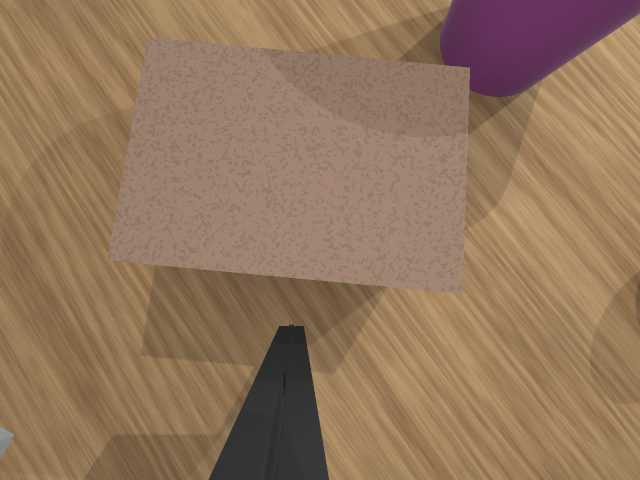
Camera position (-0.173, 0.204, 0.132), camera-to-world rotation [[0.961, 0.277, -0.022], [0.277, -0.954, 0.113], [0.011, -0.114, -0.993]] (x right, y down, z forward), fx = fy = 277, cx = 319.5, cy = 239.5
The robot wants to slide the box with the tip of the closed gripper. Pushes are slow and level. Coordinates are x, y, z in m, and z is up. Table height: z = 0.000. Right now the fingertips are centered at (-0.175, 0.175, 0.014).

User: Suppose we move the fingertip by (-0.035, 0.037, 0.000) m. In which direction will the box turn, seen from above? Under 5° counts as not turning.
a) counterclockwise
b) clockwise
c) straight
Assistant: b

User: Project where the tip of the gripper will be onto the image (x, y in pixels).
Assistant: (239, 231)

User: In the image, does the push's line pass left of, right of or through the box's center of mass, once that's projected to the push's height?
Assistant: Left of it
